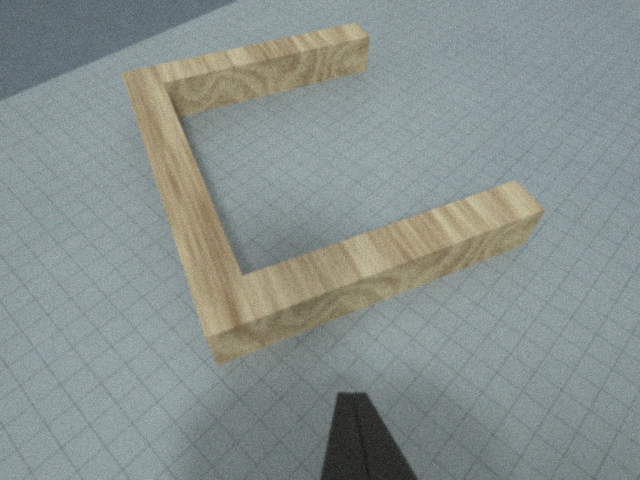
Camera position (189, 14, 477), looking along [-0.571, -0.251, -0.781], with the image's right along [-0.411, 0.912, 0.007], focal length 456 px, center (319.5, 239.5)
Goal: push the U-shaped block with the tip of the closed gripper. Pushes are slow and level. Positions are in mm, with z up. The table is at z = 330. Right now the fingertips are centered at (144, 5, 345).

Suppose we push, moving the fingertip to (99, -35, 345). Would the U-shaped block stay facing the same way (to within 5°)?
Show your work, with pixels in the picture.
The push goes from (351, 406) to (296, 248).
In the picture, it goes mostly up.
The center of mass is at (266, 160). Projected to the push's height, it's at (265, 153).
The push's line passes through the center of mass.
Pushing up, through the center of mass, slides it with almost no turn.
Answer: Yes
